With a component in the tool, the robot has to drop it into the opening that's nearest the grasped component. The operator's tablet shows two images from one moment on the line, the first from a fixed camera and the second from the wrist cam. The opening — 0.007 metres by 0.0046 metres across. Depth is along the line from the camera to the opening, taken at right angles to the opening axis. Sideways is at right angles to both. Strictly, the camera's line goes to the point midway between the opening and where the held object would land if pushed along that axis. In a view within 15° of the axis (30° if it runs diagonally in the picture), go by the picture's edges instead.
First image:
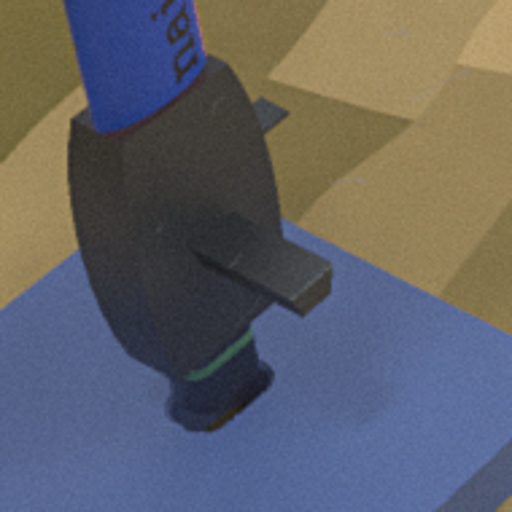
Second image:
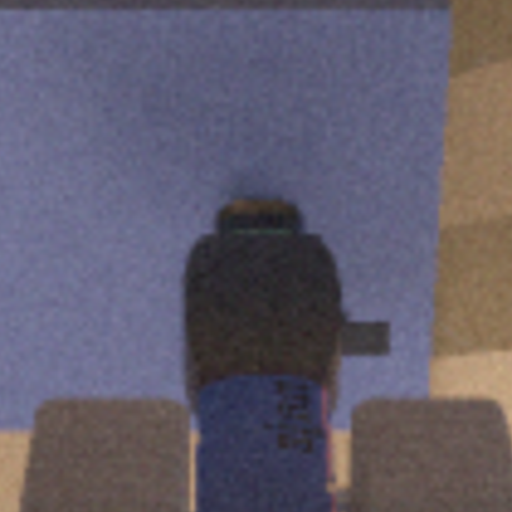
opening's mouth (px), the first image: [219, 392]
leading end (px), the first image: [217, 383]
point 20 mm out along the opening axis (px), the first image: [171, 184]
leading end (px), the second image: [258, 232]
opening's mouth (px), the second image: [258, 227]
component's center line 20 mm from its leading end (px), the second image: [261, 346]
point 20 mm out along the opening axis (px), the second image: [261, 340]
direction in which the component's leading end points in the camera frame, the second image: [0.00, -0.53, 0.85]
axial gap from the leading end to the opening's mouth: 0.9 mm
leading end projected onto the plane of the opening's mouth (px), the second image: [258, 227]
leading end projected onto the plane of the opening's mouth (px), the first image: [219, 392]
